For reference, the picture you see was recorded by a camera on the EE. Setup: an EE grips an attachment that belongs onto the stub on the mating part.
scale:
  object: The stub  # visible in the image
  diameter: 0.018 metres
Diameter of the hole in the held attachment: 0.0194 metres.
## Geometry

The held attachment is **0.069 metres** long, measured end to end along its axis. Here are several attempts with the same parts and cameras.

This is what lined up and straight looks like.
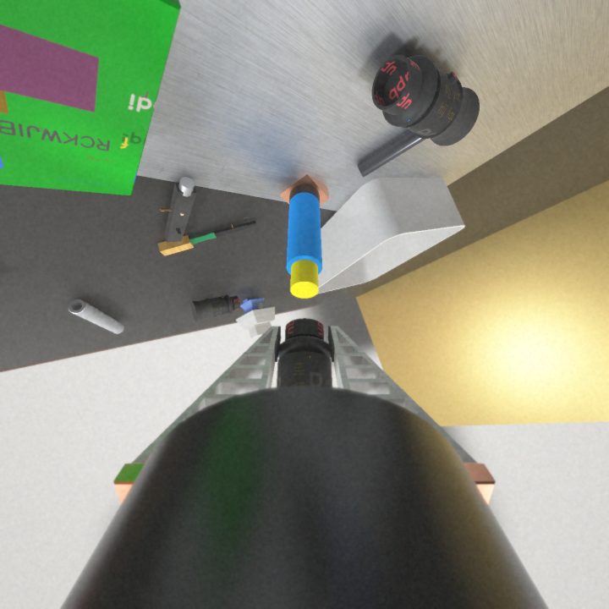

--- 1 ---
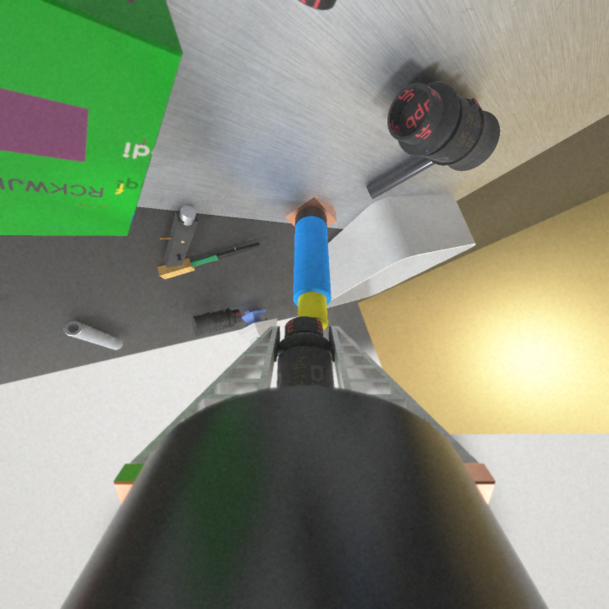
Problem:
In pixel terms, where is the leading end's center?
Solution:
x=303, y=327

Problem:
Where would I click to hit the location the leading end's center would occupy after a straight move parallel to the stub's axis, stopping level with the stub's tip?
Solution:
x=303, y=322

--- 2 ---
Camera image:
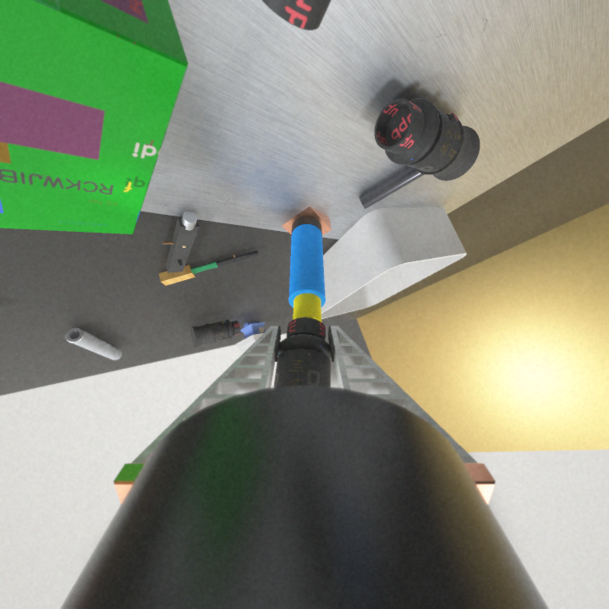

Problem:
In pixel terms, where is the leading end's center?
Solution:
x=306, y=327

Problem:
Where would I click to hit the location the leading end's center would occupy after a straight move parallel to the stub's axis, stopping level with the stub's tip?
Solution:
x=306, y=317

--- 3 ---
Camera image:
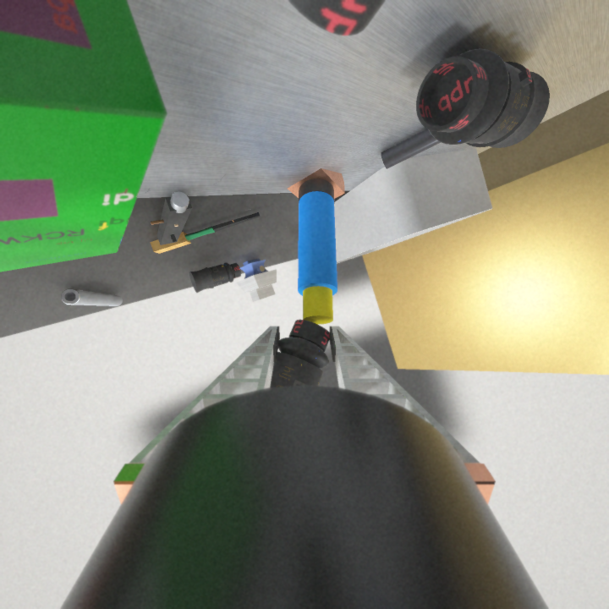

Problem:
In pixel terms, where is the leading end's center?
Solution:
x=313, y=328

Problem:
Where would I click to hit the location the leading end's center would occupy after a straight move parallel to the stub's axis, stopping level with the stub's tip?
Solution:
x=313, y=320

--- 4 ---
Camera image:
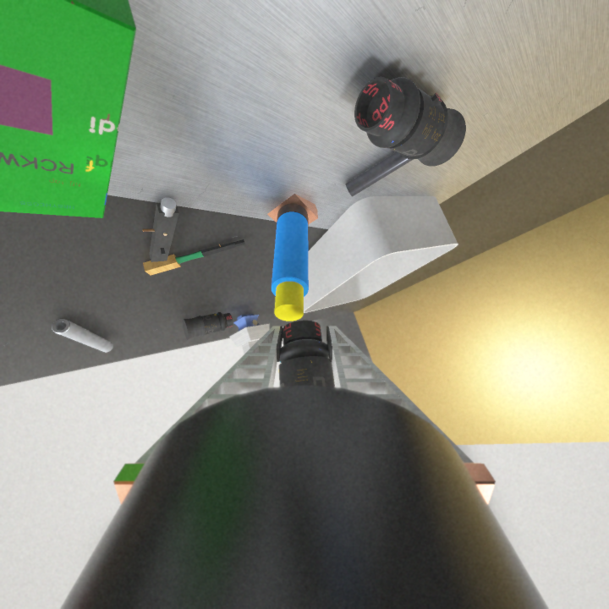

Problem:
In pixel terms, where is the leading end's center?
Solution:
x=301, y=327

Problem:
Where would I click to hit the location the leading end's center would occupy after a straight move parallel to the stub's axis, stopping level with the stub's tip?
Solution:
x=301, y=311

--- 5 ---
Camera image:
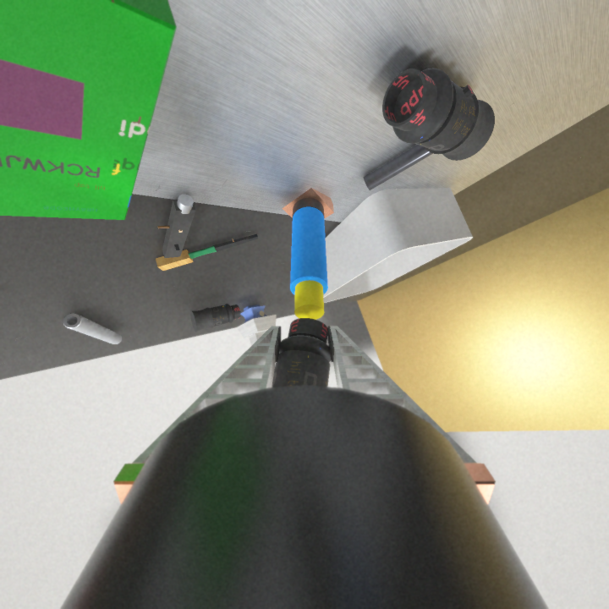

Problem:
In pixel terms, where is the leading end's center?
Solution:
x=309, y=327

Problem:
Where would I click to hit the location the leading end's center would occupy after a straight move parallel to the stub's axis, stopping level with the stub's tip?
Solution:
x=309, y=312

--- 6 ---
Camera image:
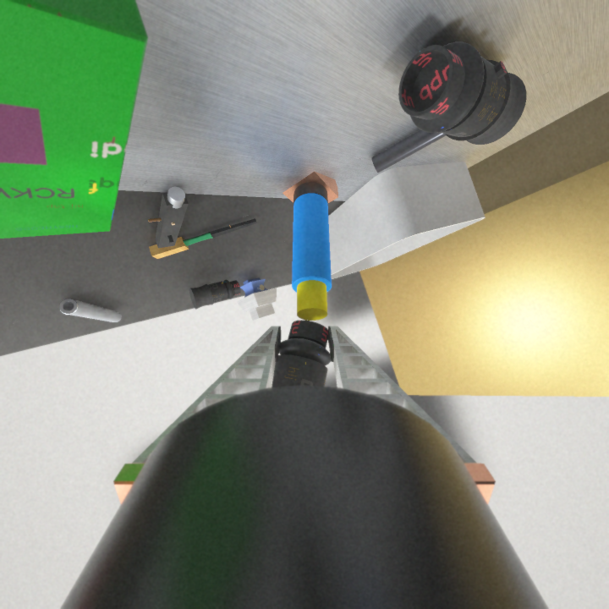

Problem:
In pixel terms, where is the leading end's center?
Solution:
x=310, y=328

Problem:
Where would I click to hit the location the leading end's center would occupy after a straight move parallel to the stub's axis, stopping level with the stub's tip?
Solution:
x=310, y=317
